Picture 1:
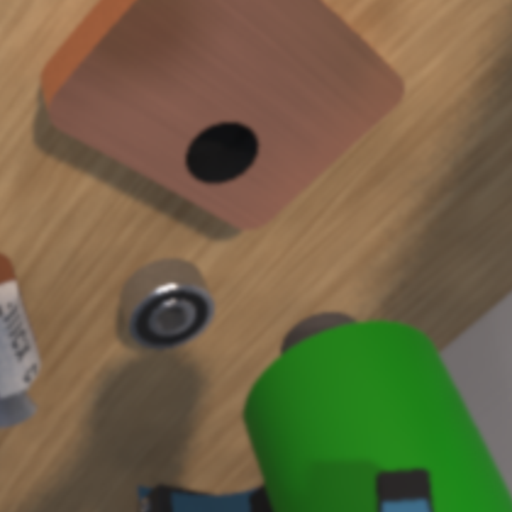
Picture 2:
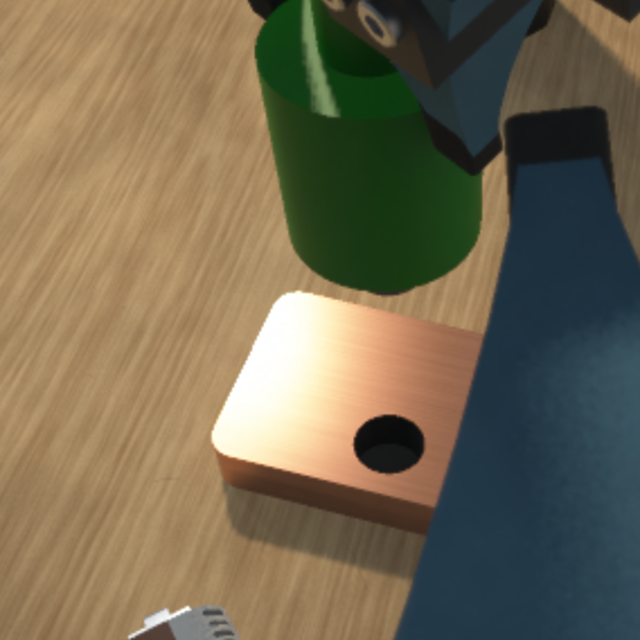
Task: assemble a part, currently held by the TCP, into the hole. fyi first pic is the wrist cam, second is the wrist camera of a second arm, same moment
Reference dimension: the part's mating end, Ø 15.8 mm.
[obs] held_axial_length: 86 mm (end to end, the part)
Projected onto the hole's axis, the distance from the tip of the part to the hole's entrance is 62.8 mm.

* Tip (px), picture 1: [319, 340]
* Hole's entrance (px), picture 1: [222, 153]
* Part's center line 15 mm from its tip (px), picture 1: [346, 401]
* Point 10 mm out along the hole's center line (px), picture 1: [235, 176]
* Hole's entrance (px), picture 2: [389, 443]
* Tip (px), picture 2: [388, 267]
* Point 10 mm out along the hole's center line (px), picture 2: [389, 420]
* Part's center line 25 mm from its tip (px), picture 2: [381, 171]
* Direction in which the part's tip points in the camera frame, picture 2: [0.00, 0.56, 0.83]
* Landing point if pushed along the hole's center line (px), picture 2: [389, 445]
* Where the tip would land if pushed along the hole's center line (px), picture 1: [221, 154]

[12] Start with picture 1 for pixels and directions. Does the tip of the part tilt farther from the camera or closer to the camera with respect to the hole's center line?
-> Farther

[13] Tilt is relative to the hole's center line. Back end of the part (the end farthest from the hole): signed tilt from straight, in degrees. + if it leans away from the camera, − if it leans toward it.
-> -2°

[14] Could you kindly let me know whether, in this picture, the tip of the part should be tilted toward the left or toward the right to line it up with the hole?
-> The tip should be tilted toward the left.

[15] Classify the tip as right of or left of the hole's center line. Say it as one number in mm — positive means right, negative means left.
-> 0
